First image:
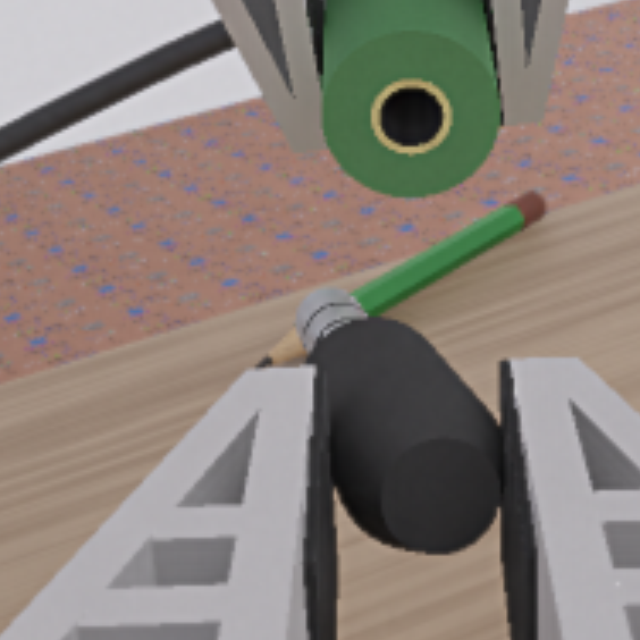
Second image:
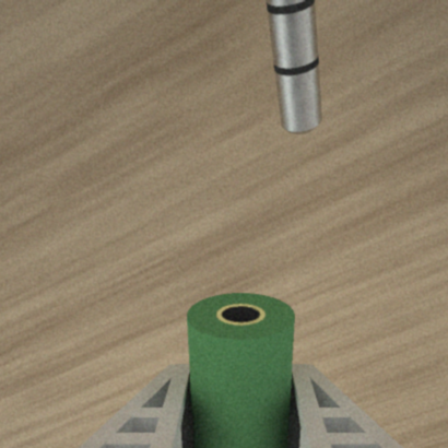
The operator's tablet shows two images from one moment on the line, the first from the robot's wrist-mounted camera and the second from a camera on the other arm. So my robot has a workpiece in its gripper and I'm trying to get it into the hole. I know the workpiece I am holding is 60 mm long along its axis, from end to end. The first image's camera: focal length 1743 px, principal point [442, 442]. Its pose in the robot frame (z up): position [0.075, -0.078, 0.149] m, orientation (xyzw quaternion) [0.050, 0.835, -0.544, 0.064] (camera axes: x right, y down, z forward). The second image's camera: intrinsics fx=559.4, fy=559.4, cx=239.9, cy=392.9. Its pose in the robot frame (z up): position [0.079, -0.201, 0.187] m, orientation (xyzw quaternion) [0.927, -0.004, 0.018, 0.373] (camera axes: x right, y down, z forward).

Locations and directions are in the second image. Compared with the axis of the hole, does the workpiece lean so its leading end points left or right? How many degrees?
9° right

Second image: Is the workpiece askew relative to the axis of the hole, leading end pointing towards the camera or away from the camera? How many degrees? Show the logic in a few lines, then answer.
If it were straight, the workpiece would be seen about 82° from end-on
It's seen about 63° from end-on
Its back end leans 82 - 63 = 19° towards the camera, so its leading end points away from the camera
Final answer: 19° away

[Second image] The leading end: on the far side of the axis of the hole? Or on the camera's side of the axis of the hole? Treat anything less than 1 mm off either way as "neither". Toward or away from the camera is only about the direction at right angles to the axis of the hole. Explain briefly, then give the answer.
The second image: leading end at [302, 126], hole at [240, 314]
The first image: leading end at [328, 319], hole at [411, 117]
Let g be the gap along the axis, d the offset away from the second image's camera, and s the offset to the right in the second image
s ≈ 9.1 mm
In the second image it looks 28.7 mm out along the axis: 0.9 g + 0.43 d - 0.02 s = 28.7
In the first image it looks 18.0 mm out along the axis: 0.4 g + 0.92 d + 0.01 s = 18.0
Solving: g = 28.8 mm, d = 7.0 mm
Final answer: Far side

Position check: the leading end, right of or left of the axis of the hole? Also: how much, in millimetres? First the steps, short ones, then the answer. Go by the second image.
Leading end at [302, 126], hole at [240, 314]
Gap along the axis ≈ 28.7 mm
Pushed straight in, it lands at [292, 299]
Its miss has a component of 51.2 px right
Scale that way ≈ 5.63 px/mm
Offset = 51.2 / 5.63 = 9.1 mm
Final answer: 9.1 mm right
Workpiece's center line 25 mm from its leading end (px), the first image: [364, 376]
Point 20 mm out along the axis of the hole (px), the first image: [417, 203]
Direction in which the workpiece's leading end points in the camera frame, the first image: [-0.18, -0.25, 0.95]
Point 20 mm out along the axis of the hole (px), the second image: [240, 195]
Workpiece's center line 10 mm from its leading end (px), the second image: [295, 57]
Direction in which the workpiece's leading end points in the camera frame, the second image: [0.17, 0.61, 0.77]
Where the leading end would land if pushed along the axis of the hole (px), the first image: [331, 183]

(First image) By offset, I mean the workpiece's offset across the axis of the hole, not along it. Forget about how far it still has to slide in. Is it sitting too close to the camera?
No

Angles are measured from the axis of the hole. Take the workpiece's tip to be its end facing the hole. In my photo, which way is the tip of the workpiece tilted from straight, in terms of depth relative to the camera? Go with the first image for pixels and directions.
Away from the camera

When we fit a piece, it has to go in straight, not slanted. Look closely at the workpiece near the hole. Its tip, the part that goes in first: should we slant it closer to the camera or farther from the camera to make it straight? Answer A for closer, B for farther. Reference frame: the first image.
A
